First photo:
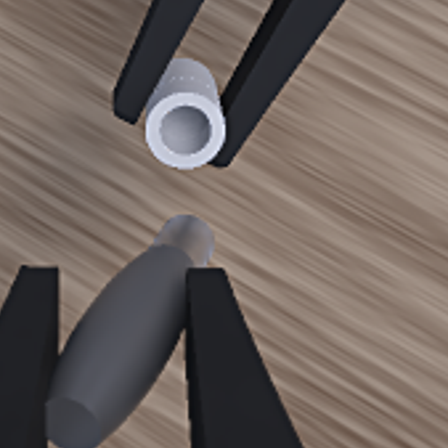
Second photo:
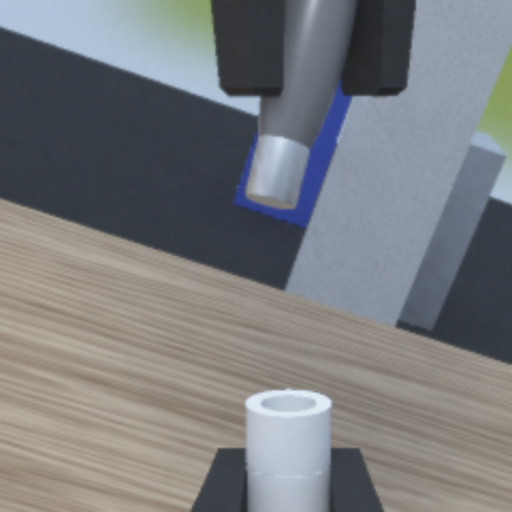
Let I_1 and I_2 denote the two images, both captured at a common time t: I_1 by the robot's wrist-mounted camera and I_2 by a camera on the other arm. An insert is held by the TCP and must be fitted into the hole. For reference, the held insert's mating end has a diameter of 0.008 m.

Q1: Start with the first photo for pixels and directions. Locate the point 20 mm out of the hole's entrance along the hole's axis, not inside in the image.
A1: x=190, y=170

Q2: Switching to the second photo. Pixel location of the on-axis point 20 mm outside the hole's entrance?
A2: x=288, y=274

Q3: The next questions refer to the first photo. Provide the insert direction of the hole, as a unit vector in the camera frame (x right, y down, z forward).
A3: [0.02, -0.29, 0.96]

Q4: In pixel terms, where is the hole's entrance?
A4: x=185, y=130

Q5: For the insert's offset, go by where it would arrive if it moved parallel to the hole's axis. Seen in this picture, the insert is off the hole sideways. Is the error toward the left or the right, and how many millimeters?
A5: Toward the left, 1 mm

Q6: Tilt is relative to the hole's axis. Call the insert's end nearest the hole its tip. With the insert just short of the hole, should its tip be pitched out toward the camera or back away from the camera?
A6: Back away from the camera

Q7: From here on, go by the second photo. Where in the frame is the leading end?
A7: x=270, y=202

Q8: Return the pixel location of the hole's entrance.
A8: x=288, y=402

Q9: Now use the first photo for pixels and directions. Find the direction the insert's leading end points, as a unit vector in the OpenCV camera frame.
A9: [0.36, -0.40, 0.84]

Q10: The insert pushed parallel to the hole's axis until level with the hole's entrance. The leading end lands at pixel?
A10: x=182, y=169

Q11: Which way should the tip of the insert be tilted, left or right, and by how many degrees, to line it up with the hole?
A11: Left, 21 degrees

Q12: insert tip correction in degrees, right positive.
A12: -21

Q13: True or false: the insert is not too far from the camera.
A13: False

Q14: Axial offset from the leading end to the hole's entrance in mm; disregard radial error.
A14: 30 mm

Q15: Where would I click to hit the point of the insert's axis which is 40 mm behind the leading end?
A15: x=82, y=406

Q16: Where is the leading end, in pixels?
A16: x=189, y=237

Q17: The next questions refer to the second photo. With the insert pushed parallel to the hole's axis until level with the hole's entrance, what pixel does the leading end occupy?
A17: x=271, y=390

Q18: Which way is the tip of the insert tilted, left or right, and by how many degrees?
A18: Left, 14 degrees
